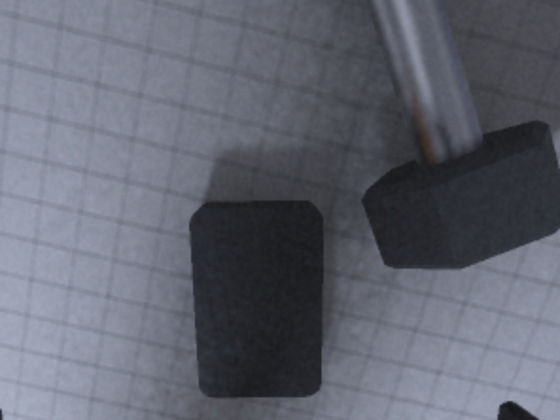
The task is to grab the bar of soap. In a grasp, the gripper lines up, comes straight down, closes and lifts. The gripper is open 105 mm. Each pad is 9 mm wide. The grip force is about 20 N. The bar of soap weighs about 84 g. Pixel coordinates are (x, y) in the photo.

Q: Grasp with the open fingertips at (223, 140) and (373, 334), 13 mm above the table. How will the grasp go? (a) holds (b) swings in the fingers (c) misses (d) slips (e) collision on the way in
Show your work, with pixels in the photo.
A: Way in: clear.
The fingers overlap it by 12 mm from their tips.
They meet a corner or a slope.
That's too steep for friction to hold.
Answer: d
